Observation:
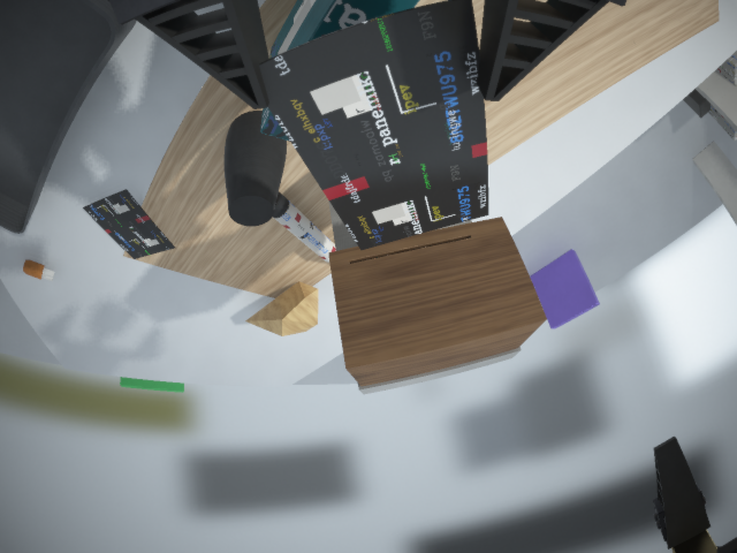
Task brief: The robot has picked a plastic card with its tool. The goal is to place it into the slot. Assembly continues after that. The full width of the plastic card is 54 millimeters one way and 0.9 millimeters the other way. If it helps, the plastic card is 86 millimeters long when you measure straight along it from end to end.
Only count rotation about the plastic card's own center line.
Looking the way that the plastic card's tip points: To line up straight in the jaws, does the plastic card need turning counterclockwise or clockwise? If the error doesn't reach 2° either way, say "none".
Clockwise

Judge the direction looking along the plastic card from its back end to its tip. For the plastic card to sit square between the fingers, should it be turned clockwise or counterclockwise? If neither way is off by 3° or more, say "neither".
Clockwise

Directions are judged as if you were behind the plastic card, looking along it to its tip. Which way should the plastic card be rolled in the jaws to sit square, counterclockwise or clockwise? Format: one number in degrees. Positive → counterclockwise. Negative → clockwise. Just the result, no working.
-8
